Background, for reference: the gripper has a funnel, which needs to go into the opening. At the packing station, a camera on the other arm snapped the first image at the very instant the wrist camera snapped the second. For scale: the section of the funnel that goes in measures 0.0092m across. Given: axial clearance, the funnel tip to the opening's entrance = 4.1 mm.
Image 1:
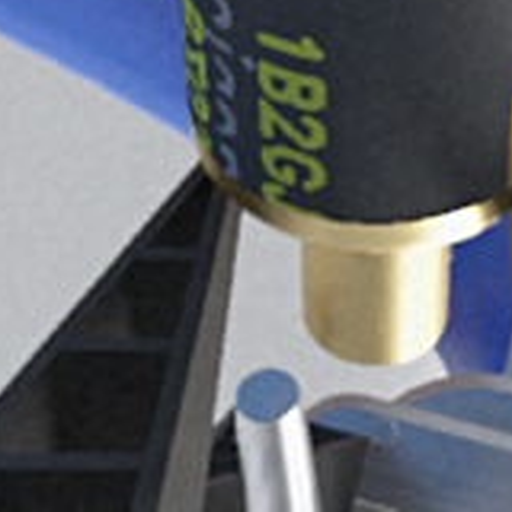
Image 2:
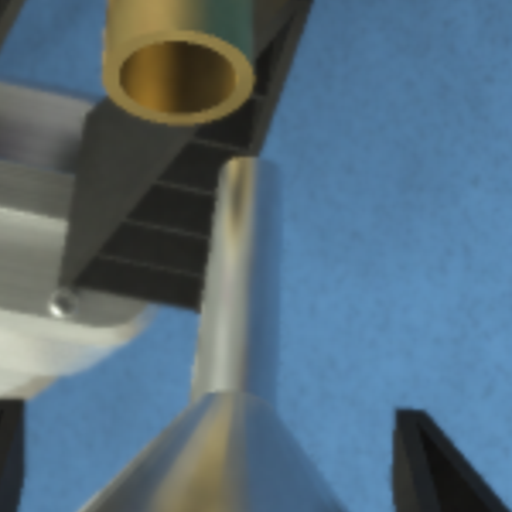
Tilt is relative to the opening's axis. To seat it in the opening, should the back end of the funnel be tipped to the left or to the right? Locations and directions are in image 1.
left
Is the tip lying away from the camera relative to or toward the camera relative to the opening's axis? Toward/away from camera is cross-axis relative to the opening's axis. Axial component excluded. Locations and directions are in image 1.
toward
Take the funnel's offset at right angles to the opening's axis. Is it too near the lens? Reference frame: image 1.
Yes
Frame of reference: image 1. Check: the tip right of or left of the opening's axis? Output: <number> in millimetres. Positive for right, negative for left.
-12.2
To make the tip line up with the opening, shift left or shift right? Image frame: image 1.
right
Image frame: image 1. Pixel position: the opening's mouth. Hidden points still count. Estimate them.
(374, 306)
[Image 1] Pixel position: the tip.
(267, 395)
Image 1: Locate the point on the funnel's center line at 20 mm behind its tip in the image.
(282, 503)
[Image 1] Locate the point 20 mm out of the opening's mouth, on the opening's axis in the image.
(373, 418)
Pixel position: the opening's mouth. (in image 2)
(177, 78)
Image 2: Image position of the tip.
(252, 176)
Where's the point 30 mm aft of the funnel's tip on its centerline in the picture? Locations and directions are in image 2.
(232, 413)
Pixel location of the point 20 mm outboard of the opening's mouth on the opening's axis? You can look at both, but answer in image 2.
(170, 233)
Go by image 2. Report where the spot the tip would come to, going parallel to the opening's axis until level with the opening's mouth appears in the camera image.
(252, 146)
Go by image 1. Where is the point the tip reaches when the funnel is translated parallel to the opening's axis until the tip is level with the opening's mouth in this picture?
(266, 370)
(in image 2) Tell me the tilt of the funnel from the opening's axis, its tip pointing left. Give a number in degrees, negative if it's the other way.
-3
